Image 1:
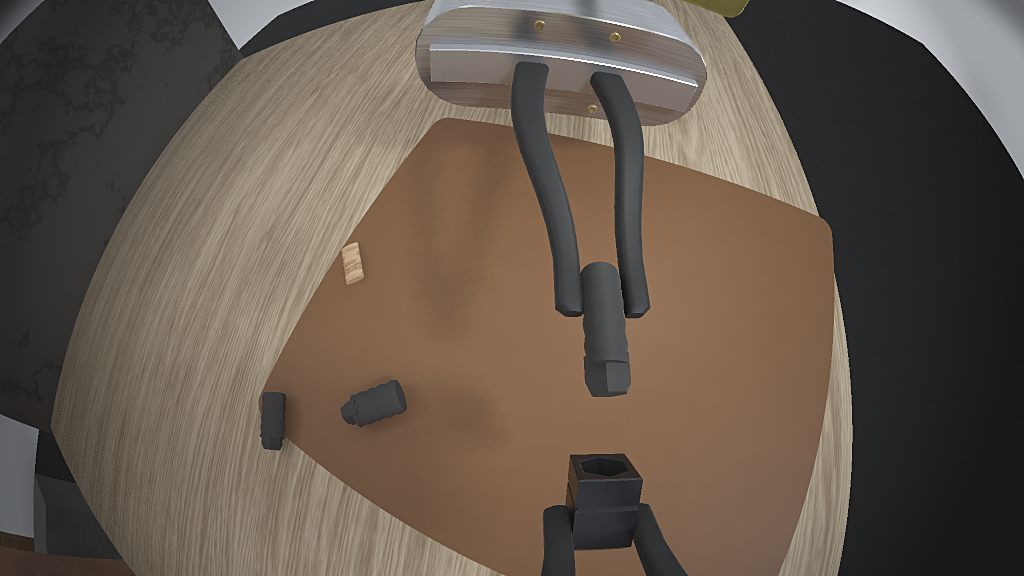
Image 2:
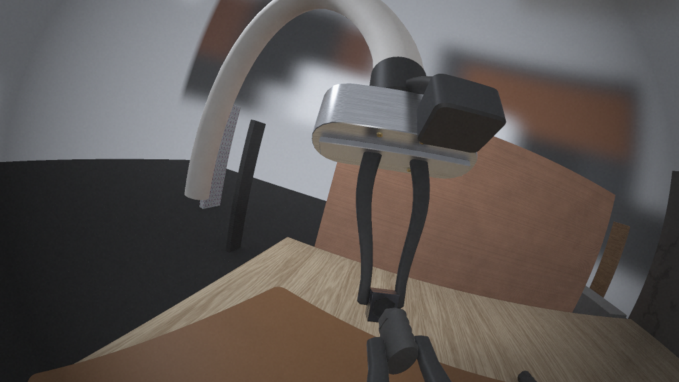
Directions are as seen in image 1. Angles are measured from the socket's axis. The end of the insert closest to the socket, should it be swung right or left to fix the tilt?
It should be swung left.
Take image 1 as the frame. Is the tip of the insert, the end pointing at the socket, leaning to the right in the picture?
Yes
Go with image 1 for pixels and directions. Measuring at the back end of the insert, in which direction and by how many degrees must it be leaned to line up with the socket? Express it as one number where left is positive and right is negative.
-7°
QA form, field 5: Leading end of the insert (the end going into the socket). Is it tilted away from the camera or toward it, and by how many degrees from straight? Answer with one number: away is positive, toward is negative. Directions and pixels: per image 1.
-20°
